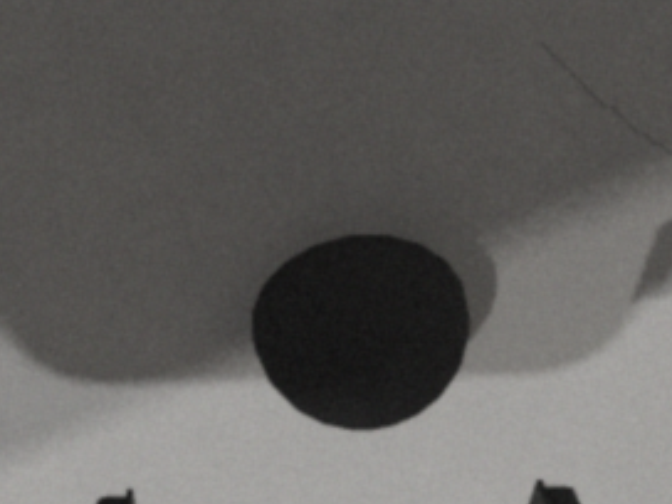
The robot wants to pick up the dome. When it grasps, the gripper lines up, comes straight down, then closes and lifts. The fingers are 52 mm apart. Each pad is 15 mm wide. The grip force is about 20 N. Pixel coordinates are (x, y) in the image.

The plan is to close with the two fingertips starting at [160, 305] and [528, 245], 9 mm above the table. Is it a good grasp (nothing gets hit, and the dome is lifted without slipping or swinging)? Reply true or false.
false
